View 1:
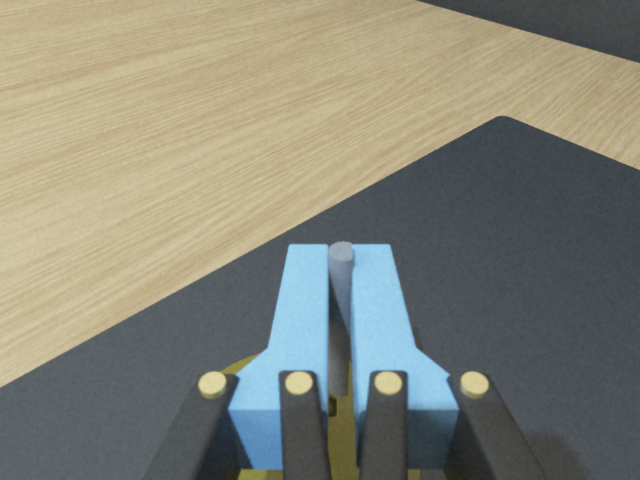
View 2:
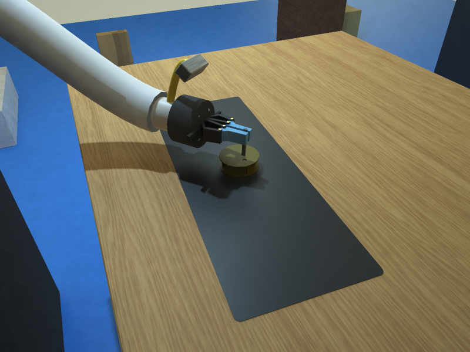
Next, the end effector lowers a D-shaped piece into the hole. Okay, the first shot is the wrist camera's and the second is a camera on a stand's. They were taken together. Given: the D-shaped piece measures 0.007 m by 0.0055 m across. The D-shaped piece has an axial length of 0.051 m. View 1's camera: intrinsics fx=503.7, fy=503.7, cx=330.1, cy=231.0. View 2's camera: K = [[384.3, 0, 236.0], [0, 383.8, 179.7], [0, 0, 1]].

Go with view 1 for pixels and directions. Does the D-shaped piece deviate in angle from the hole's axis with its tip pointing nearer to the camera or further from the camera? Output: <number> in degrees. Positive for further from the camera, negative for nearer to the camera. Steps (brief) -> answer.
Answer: If it were straight, the D-shaped piece would be seen about 34° from end-on
It's seen about 36° from end-on
Its upper end leans 36 - 34 = 2° further from the camera, so its tip points nearer to the camera
Answer: -2

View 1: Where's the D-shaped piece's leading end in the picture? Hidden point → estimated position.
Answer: [340, 386]

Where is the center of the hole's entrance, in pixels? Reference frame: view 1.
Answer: [330, 405]

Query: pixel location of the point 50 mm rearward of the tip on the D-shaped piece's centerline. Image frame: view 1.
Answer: [343, 253]

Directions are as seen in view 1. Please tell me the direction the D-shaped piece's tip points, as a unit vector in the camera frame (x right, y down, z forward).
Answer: [0.00, 0.80, 0.60]

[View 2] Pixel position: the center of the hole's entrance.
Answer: [244, 159]

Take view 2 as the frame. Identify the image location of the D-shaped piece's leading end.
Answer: [243, 155]

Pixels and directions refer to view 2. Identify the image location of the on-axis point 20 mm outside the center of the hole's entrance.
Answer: [244, 150]

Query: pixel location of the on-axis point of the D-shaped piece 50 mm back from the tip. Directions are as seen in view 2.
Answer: [245, 129]

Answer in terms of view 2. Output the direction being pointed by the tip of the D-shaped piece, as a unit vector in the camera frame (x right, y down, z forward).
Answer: [-0.05, 0.81, 0.58]

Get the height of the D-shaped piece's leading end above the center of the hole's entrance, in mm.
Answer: 11.4 mm

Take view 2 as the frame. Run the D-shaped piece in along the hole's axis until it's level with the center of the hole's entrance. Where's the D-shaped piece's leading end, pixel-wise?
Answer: [243, 160]

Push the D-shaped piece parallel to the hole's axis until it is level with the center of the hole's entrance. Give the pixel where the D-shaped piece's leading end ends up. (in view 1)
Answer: [337, 408]

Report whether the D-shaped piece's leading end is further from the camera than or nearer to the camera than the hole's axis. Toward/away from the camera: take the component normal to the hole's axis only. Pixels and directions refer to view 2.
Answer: Nearer

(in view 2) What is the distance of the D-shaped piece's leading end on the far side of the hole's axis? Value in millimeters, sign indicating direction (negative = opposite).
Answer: -1.8
